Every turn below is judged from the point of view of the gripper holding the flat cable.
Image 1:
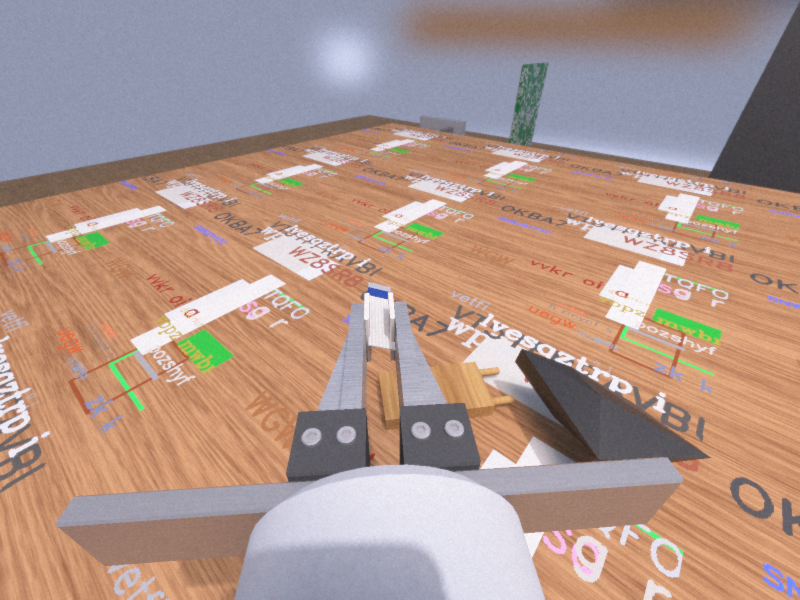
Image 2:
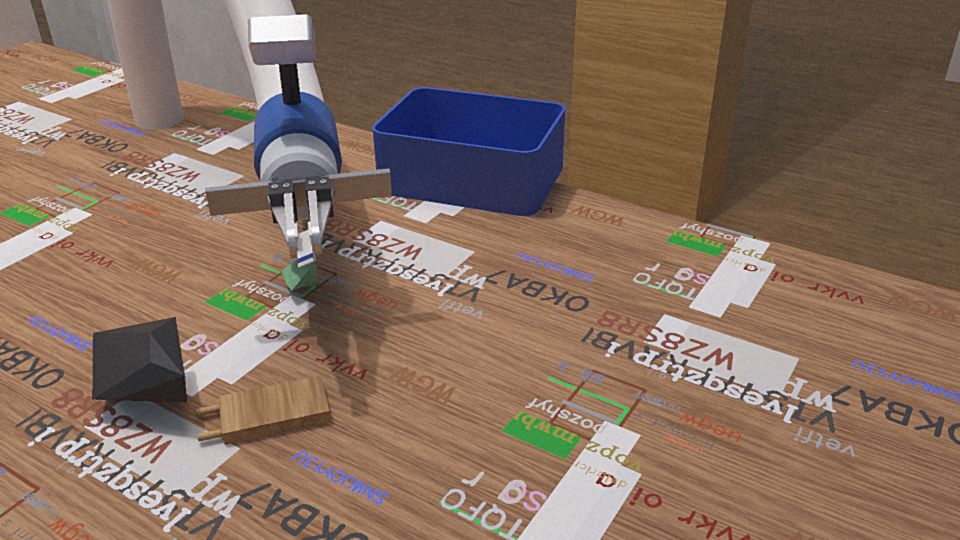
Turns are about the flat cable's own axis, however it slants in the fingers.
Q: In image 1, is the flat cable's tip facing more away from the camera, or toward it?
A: Away

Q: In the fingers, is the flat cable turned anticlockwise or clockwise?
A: Clockwise
